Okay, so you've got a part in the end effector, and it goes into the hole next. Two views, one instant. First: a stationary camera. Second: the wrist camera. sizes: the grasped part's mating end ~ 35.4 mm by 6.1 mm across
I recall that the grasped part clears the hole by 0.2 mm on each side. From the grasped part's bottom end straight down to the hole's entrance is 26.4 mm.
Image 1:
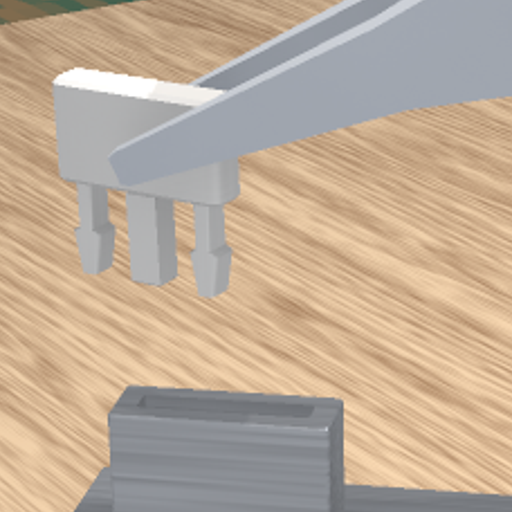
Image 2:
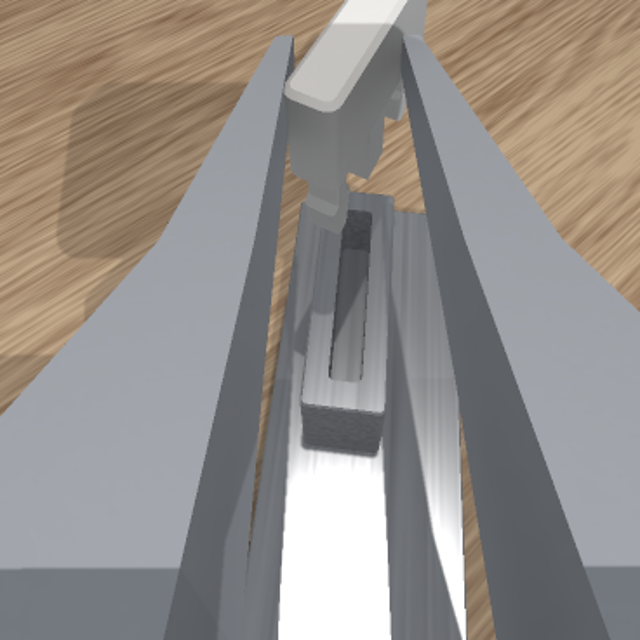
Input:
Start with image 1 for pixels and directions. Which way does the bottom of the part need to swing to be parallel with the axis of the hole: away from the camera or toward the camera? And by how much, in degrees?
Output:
toward, 1°

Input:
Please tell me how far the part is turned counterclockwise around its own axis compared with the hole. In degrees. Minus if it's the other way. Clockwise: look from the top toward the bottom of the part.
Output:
-21

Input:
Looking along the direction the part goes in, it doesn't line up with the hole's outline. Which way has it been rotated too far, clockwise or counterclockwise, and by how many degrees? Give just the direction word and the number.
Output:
clockwise 21

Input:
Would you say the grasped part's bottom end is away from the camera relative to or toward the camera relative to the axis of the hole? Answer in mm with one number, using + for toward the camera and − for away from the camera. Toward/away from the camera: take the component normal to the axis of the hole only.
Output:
-3.5

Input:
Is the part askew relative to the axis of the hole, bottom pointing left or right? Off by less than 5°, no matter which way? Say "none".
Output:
none

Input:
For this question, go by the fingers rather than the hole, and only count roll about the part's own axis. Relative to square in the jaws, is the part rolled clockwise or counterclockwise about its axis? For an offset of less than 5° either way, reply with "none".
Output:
clockwise
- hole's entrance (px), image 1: [225, 406]
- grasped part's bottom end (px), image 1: [154, 280]
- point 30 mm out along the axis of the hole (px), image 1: [221, 266]
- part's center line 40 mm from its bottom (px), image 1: [142, 87]
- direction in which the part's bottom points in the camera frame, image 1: [0.05, 0.91, 0.41]
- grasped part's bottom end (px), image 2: [361, 161]
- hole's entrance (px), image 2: [352, 287]
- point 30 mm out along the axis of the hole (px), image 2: [356, 215]
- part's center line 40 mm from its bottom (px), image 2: [365, 15]
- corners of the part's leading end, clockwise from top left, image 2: [379, 99], [405, 109], [339, 235], [309, 221]
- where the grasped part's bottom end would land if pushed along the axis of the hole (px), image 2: [357, 227]
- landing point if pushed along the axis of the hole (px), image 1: [160, 401]

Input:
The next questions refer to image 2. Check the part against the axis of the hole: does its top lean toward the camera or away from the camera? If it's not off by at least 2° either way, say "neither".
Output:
neither

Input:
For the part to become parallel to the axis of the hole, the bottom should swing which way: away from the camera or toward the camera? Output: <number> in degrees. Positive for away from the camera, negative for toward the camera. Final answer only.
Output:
1
